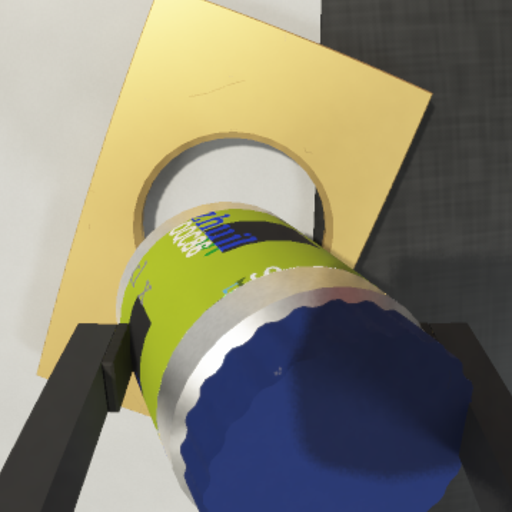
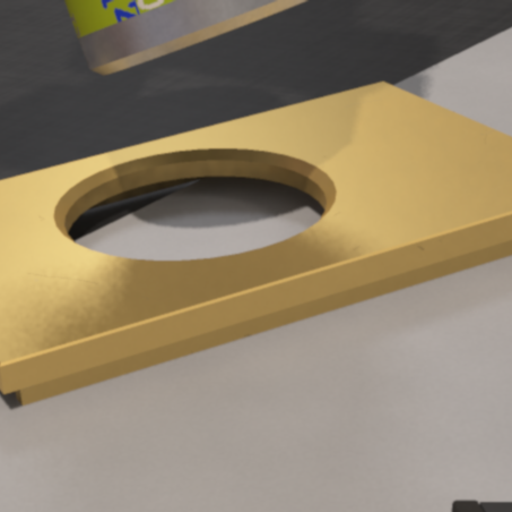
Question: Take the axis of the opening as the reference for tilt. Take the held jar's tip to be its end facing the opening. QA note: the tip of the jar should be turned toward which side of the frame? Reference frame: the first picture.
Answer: Right

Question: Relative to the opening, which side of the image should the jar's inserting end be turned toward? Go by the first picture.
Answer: Right

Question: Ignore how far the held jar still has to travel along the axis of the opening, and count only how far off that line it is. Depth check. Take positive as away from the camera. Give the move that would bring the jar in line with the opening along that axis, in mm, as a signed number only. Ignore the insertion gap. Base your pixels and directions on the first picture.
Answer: -6.7

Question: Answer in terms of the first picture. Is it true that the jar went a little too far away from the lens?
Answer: Yes

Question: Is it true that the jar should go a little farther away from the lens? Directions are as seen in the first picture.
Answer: No

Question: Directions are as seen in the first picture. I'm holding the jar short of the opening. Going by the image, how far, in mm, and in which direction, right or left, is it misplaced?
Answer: 1.6 mm, left

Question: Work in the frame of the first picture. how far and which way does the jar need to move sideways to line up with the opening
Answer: 1.6 mm right

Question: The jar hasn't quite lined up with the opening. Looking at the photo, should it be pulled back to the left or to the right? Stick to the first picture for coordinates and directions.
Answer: It should be pulled back to the right.
